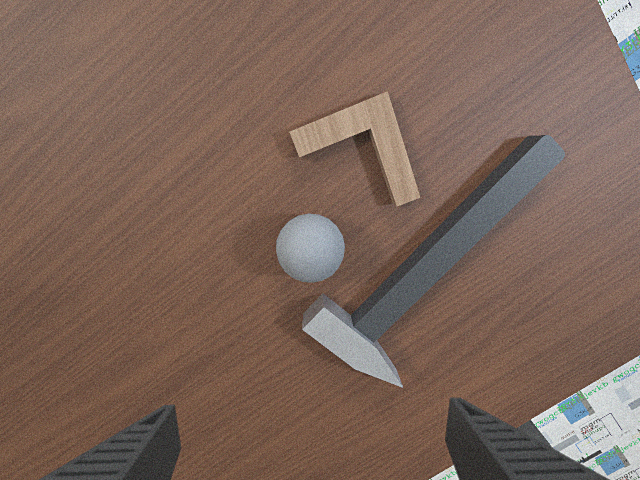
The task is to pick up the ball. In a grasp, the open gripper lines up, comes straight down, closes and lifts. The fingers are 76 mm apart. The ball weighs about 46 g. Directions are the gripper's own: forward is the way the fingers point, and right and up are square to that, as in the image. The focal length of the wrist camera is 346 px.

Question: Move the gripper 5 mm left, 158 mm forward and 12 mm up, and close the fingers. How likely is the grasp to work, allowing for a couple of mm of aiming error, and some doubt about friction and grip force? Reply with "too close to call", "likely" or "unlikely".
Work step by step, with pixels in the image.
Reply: Open fingertips: (250, 236) and (357, 234)
Their height above the table: 43 mm
Way in: clear.
The fingers overlap it by 8 mm from their tips.
They meet a corner or a slope.
That's too steep for friction to hold.
Answer: unlikely

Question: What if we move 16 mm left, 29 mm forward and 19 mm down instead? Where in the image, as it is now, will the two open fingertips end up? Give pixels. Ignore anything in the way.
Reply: (170, 408) and (373, 403)

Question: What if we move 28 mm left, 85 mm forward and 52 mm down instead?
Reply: (194, 381) and (331, 378)

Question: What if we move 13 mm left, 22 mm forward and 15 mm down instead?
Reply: (168, 411) and (382, 405)

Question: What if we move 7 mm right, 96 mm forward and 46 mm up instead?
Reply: (250, 202) and (398, 200)

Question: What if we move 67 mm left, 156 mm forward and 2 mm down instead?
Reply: (163, 256) and (271, 254)

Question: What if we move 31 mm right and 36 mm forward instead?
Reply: (294, 349) and (491, 345)

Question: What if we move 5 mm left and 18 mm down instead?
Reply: (167, 476) and (423, 469)
